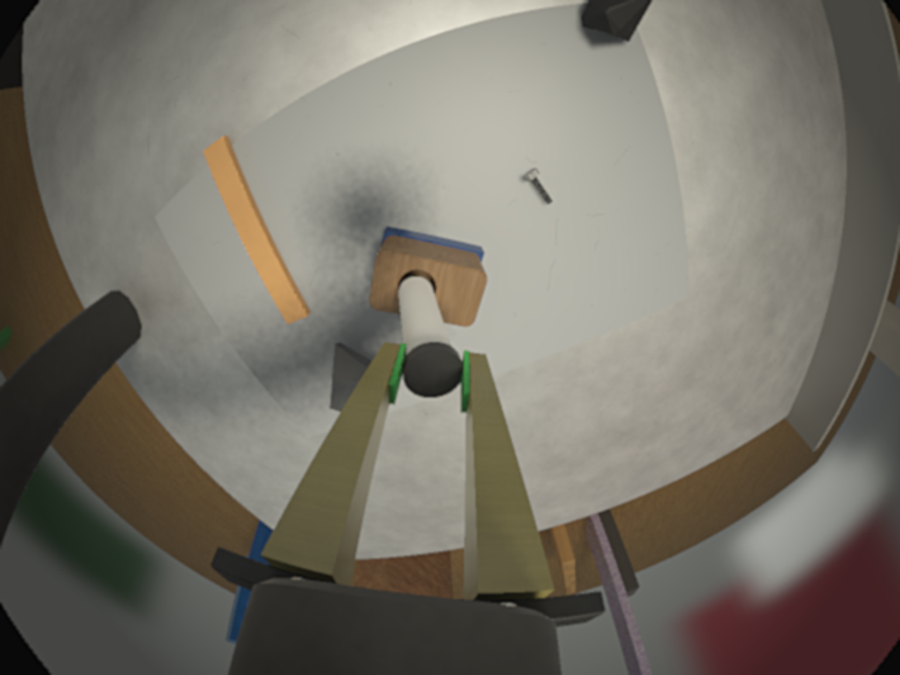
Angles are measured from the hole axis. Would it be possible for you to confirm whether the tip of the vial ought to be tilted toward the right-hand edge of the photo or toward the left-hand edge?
It ought to be tilted toward the right-hand edge.
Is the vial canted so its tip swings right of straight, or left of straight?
Left
